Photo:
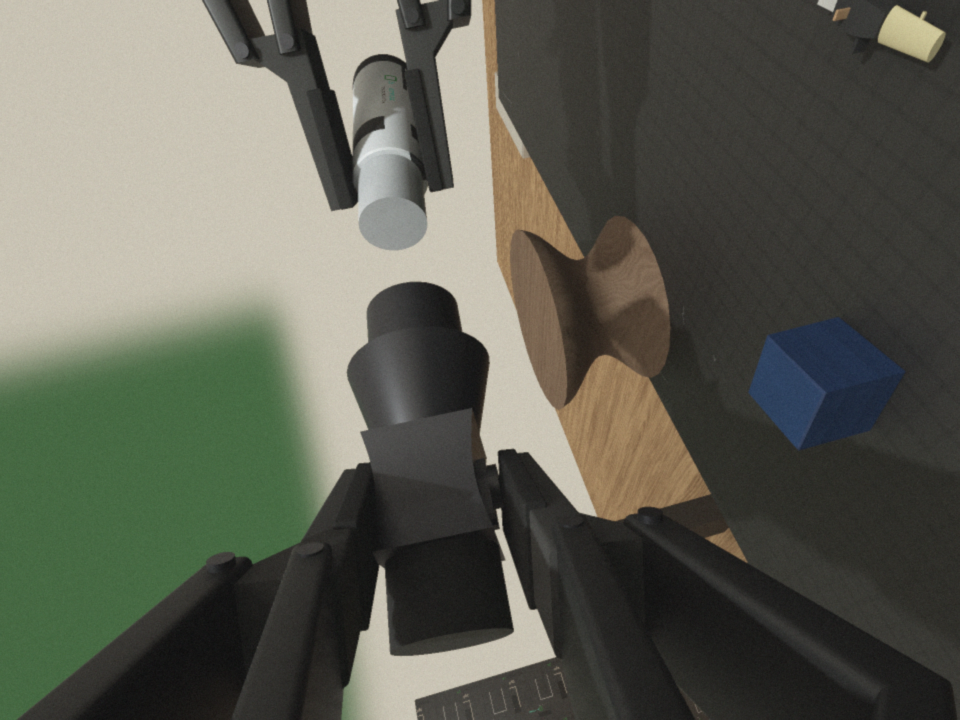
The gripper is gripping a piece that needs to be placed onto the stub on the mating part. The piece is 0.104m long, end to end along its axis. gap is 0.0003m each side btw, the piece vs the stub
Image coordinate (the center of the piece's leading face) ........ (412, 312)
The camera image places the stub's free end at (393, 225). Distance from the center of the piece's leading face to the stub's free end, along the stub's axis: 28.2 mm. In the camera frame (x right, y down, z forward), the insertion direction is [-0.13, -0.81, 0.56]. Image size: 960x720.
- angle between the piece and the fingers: 48.7°
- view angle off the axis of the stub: 40.6°
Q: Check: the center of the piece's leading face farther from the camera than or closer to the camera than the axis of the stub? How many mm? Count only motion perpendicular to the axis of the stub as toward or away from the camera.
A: 15 mm farther
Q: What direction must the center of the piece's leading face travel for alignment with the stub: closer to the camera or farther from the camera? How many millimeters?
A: 15 mm closer
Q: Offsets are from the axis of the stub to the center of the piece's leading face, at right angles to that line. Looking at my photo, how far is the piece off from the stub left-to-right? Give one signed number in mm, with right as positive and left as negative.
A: +5 mm
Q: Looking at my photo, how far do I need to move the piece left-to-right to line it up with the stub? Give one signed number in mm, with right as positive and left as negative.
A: -5 mm
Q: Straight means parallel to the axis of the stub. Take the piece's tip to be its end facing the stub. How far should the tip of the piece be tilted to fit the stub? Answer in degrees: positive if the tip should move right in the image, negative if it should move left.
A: +1.9°
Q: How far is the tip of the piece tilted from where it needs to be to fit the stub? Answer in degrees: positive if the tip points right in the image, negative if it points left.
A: -1.9°
